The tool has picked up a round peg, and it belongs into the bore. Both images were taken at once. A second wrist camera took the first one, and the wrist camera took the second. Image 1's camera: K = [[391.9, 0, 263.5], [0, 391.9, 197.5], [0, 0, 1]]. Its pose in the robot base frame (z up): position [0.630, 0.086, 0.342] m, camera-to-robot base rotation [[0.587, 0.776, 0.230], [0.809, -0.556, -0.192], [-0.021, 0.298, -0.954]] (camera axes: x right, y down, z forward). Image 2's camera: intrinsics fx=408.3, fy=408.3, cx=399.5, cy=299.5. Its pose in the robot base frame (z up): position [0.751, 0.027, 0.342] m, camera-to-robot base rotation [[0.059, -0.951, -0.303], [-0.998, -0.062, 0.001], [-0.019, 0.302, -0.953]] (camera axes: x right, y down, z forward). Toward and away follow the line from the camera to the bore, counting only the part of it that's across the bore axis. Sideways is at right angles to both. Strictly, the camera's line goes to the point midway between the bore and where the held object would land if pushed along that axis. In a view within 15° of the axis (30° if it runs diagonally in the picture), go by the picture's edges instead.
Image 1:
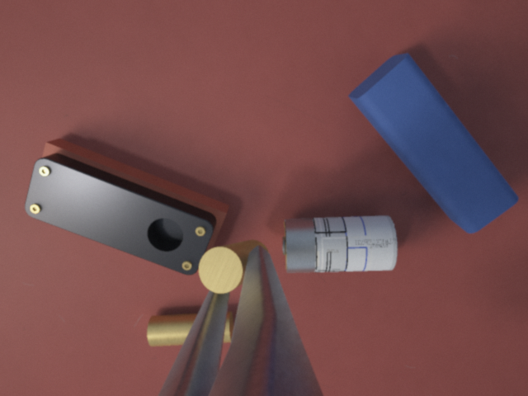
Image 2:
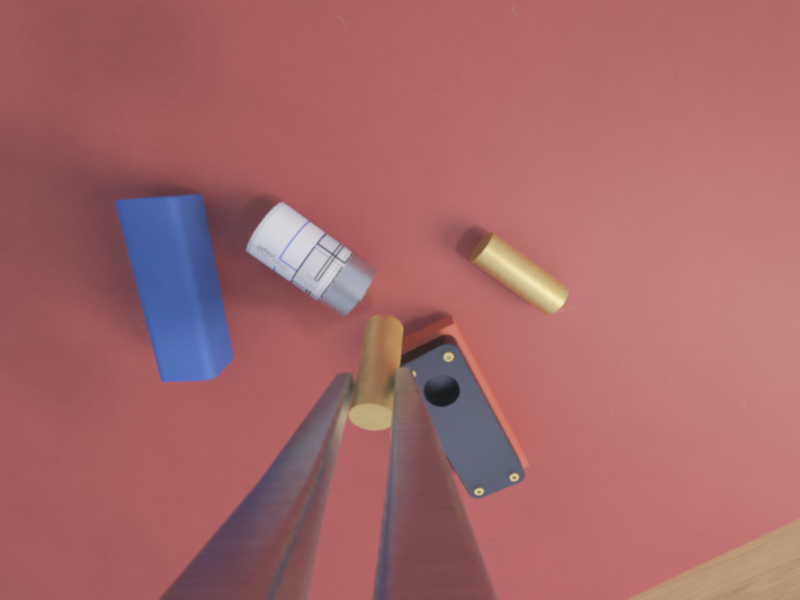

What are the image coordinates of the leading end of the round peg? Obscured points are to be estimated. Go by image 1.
(252, 257)
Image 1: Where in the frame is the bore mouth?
(165, 235)
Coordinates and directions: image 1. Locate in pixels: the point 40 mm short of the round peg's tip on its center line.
(223, 268)
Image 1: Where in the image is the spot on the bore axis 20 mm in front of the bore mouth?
(152, 254)
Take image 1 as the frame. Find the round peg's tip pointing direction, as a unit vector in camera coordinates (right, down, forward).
[0.23, 0.05, 0.97]
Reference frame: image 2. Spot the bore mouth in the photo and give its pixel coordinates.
(441, 390)
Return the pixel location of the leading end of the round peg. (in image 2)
(384, 328)
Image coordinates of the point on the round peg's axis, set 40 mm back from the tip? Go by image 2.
(372, 409)
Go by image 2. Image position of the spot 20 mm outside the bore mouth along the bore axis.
(445, 416)
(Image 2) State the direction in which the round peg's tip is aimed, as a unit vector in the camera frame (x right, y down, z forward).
[0.07, -0.65, 0.76]
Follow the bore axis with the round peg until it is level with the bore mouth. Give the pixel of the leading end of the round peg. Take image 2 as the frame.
(384, 324)
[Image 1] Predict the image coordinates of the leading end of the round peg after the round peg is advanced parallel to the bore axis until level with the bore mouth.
(252, 253)
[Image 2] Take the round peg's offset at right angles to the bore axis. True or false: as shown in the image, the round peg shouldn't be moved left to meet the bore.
True
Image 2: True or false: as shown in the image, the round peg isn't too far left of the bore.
False
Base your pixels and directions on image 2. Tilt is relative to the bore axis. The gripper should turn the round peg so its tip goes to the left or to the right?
So the tip goes to the left.
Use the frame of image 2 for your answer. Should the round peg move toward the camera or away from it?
away
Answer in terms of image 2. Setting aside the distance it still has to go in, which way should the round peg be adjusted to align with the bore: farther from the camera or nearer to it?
Farther
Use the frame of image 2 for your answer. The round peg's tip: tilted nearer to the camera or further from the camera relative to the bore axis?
Nearer
